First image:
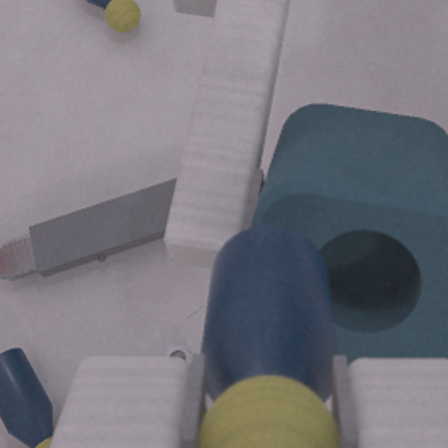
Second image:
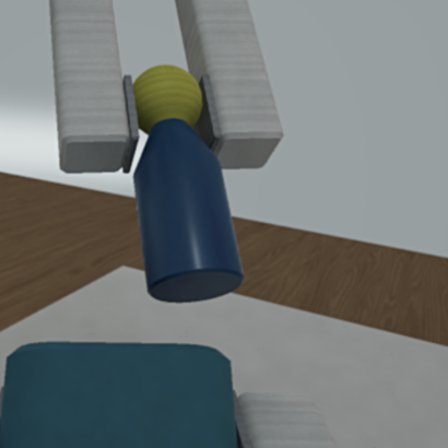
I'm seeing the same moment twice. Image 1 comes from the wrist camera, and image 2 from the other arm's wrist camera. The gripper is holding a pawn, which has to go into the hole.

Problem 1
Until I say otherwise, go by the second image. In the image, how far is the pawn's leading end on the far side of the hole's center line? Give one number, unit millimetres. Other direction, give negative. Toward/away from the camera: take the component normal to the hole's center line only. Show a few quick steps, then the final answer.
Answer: The second image: leading end at (195, 288), hole at (111, 362)
The first image: leading end at (269, 277), hole at (365, 282)
Let g be the gap along the axis, d the offset away from the second image's camera, and s the offset to the right in the second image
s ≈ 14.8 mm
In the second image it looks 12.7 mm out along the axis: 0.98 g - 0.22 d + 0.01 s = 12.7
In the first image it looks 0.1 mm out along the axis: 0.44 g + 0.88 d - 0.16 s = 0.1
Solving: g = 12.1 mm, d = -3.2 mm
So: -3.2

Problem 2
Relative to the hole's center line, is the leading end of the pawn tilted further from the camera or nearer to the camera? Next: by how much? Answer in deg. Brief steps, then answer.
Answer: Leading end at (195, 288)
30 mm back along its center line: (171, 143)
If it were straight, that would be at (188, 143)
The difference has a component of 1.1 px nearer to the camera
At about 2.68 px/mm, that's 1.1 / 2.68 = 0.4 mm
Its tail end leans asin(0.4 / 30) = 1° that way, so its leading end points further from the camera
So: 1 degree further

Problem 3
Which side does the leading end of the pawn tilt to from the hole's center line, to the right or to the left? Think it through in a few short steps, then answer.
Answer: Leading end at (195, 288)
30 mm back along its center line: (171, 143)
If it were straight, that would be at (188, 143)
The difference has a component of 16.4 px to the left
At about 5.06 px/mm, that's 16.4 / 5.06 = 3.2 mm
Its tail end leans asin(3.2 / 30) = 6° that way, so its leading end points to the right
So: Right

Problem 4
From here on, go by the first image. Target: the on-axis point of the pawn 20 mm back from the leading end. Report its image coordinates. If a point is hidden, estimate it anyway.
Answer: (269, 350)

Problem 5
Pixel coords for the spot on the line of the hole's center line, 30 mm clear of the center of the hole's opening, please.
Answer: (363, 389)

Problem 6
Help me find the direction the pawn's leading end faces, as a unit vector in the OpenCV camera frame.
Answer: [0.02, -0.21, 0.98]

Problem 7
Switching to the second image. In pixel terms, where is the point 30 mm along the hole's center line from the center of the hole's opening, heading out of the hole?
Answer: (114, 206)

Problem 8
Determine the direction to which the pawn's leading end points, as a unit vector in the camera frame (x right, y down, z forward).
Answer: [0.09, 0.87, -0.49]

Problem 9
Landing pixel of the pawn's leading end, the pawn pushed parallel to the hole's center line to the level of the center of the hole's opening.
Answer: (199, 357)

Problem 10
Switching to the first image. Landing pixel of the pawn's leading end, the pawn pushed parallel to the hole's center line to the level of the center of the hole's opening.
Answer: (277, 243)
